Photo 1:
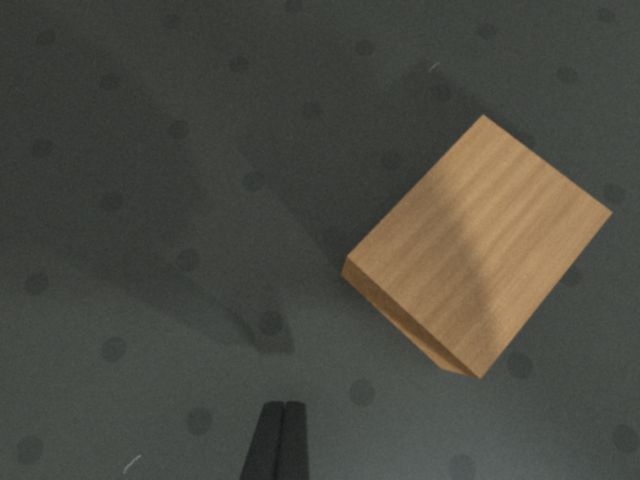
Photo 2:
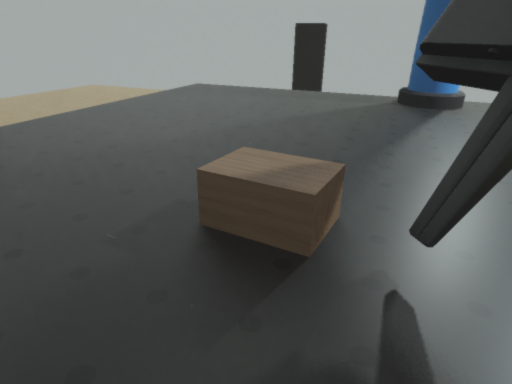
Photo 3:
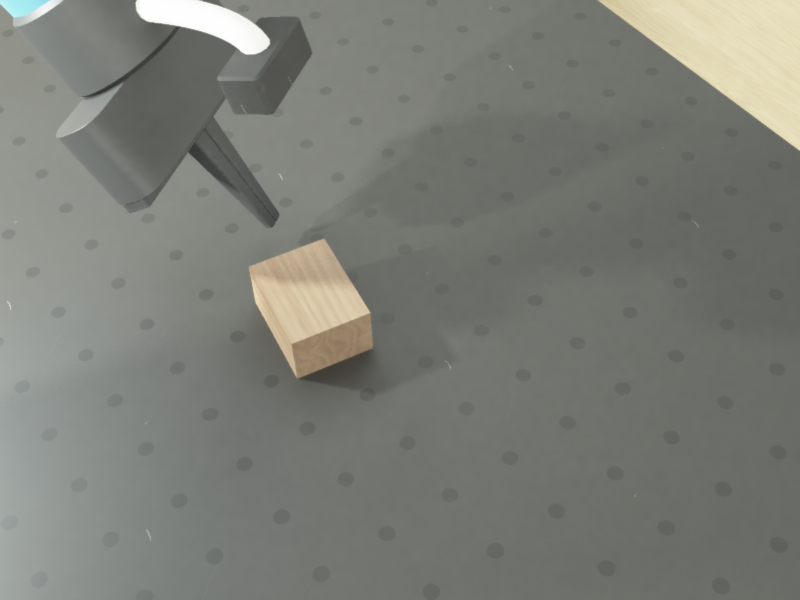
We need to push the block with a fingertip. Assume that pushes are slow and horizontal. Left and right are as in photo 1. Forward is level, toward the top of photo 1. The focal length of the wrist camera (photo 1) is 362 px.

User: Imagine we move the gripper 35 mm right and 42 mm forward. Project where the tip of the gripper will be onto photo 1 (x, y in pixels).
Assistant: (398, 262)

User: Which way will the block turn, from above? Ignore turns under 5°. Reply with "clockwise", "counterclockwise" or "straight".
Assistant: clockwise
